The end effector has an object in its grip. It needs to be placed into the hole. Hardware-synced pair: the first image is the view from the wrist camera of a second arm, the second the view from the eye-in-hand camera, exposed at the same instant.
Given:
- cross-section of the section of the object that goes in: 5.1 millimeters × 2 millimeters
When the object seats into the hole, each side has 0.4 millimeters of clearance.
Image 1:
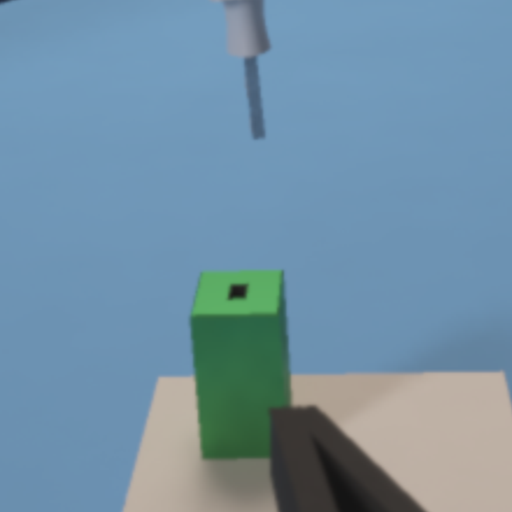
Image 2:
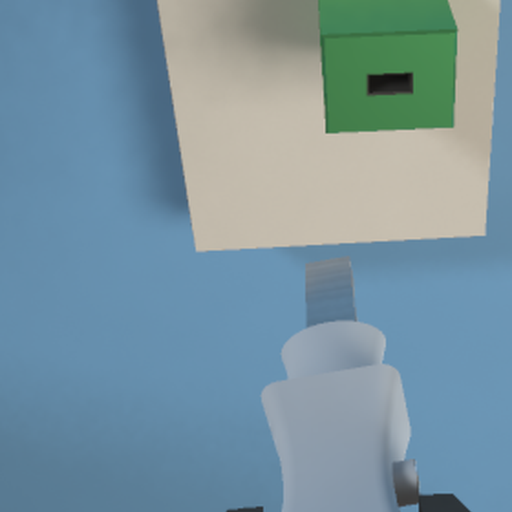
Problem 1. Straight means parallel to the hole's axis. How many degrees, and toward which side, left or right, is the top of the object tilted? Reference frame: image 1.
2.3 degrees, left

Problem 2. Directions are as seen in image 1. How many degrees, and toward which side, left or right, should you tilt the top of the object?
2.3 degrees, right

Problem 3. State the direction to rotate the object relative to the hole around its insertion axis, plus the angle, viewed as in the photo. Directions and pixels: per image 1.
clockwise, 8.0°

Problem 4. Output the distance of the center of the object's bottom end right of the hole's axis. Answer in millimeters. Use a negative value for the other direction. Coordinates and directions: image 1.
5

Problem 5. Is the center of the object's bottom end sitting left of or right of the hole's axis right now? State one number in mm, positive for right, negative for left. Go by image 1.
5

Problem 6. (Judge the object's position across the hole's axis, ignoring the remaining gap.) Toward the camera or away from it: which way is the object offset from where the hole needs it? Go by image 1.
Toward

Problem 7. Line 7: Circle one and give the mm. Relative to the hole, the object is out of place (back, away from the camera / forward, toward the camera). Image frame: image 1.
Forward, toward the camera, 10 mm
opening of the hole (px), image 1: [238, 291]
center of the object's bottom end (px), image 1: [258, 134]
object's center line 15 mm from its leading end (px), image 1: [248, 43]
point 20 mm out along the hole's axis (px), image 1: [230, 182]
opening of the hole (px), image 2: [390, 84]
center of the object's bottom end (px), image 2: [328, 266]
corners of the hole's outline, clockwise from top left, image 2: [368, 76], [411, 74], [411, 92], [369, 93]
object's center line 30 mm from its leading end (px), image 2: [340, 466]
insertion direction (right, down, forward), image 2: [-0.09, -0.58, 0.81]
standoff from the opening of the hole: 32 mm
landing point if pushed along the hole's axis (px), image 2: [320, 126]
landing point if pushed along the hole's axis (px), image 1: [270, 316]

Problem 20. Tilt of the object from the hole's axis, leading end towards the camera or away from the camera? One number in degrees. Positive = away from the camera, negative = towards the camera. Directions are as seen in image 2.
2.3
